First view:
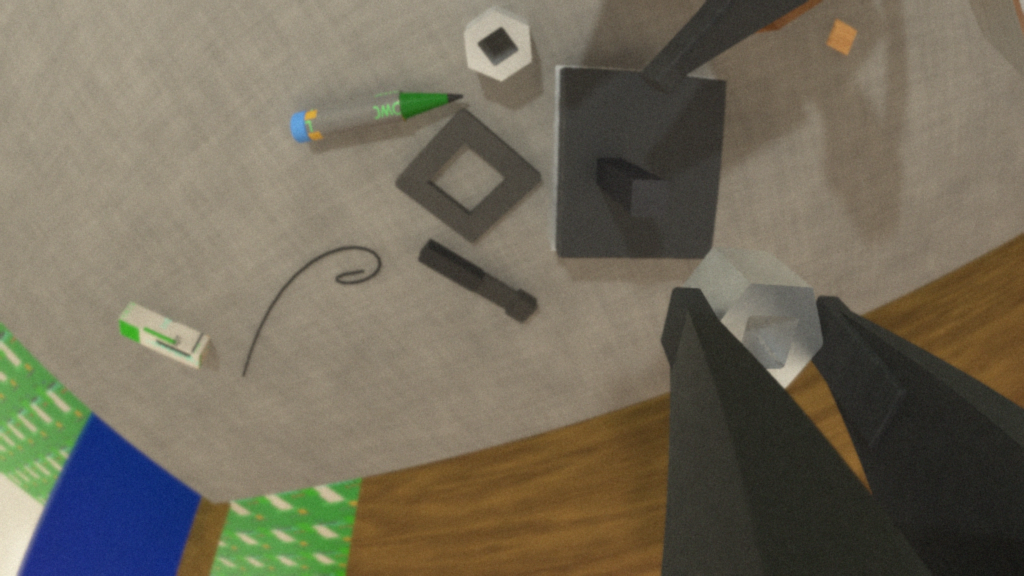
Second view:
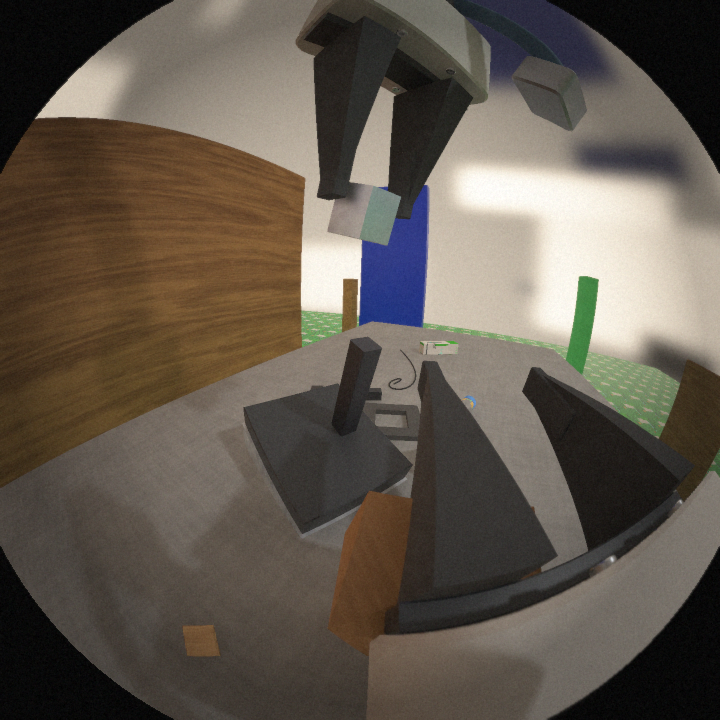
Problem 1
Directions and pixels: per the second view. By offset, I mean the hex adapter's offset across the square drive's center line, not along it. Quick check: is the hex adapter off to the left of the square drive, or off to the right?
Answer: It's off to the left.
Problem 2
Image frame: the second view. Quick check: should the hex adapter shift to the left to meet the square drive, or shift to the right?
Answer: It should shift to the right.
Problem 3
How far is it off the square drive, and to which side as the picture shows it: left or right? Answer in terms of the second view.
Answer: 16.9 mm to the left
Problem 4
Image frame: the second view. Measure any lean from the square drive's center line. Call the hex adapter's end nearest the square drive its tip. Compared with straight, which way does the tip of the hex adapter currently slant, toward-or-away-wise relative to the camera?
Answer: Toward the camera
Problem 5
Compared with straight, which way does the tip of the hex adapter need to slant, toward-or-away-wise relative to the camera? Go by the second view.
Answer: Away from the camera
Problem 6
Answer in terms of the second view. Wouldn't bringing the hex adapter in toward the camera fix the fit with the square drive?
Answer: Yes
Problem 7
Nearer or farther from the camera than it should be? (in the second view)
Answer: farther
